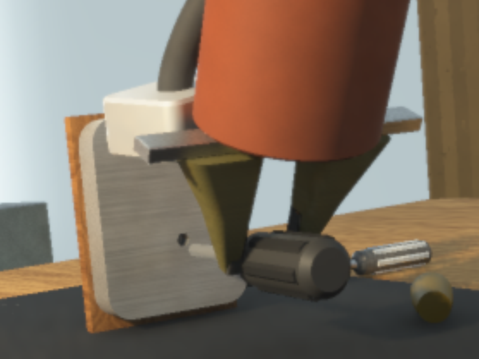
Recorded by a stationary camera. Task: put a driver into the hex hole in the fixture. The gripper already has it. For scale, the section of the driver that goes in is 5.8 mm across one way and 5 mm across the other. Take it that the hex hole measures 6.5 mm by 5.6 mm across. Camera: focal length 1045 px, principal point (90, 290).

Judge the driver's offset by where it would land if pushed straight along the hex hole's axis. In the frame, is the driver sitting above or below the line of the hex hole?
Below

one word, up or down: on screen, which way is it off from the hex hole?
down

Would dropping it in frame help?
No
